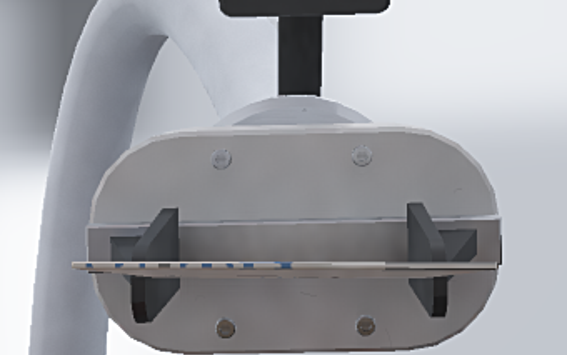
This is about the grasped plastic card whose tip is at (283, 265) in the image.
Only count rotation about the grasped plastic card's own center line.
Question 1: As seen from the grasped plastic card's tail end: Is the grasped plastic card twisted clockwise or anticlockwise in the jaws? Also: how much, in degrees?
Anticlockwise, 1°

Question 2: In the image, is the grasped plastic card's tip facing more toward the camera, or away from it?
Toward

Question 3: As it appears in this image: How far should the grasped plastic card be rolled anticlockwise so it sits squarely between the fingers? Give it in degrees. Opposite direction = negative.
1
